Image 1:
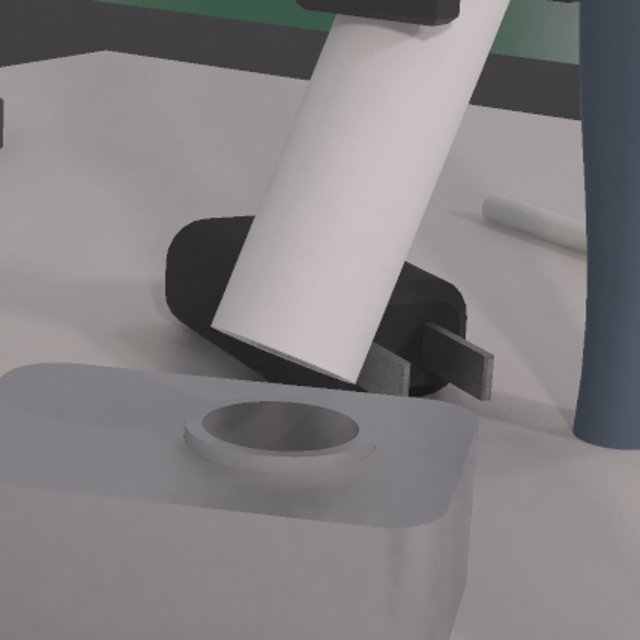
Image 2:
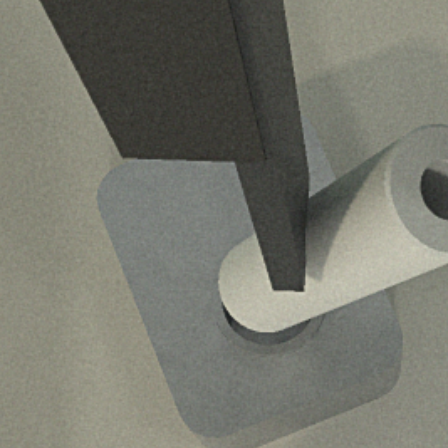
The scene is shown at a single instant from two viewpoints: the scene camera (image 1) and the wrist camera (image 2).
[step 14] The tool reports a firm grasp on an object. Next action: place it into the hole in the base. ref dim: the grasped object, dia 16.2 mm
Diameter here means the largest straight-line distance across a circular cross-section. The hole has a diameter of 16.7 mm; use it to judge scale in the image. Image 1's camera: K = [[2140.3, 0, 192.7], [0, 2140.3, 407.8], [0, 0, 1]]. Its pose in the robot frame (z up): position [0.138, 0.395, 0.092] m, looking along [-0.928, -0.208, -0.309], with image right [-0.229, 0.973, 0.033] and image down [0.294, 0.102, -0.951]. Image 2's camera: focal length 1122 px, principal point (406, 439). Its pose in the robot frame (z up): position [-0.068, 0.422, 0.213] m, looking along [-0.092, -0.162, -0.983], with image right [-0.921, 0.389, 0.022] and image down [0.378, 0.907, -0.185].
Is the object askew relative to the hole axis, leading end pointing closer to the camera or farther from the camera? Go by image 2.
farther
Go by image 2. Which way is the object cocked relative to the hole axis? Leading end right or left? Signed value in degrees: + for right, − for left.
-22.1
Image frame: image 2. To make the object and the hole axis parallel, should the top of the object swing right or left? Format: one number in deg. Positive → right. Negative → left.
-22.1
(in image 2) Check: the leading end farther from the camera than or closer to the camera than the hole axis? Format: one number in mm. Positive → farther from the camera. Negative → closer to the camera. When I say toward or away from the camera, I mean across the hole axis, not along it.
0.1
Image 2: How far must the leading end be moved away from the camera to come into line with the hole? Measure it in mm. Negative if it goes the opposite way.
-0.1
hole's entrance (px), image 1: (280, 425)
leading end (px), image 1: (282, 355)
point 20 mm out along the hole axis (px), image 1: (289, 240)
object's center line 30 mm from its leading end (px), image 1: (390, 88)
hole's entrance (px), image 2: (269, 299)
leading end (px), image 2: (264, 285)
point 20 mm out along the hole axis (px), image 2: (256, 261)
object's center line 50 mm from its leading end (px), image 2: (393, 217)
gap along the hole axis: 7.7 mm
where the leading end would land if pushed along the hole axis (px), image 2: (268, 299)
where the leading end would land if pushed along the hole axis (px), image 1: (279, 425)
